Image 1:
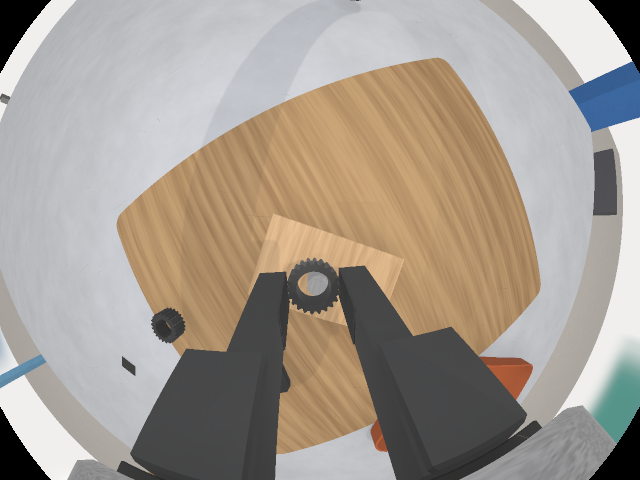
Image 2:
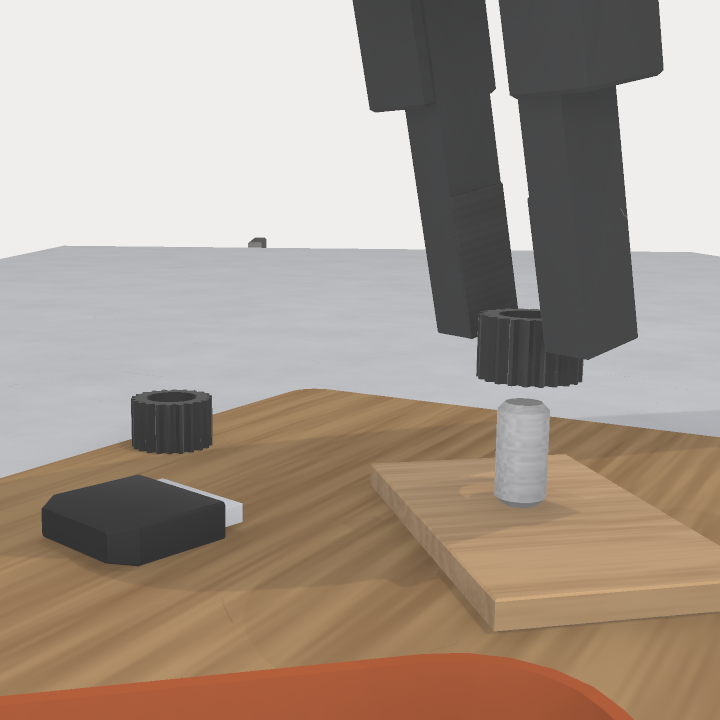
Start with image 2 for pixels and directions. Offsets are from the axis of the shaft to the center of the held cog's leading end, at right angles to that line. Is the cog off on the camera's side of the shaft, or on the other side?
the other side
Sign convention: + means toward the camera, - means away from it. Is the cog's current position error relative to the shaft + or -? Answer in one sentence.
The error is -.
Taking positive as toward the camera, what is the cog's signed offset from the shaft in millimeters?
-5.9 mm
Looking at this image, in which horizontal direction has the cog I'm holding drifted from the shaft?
To the right.
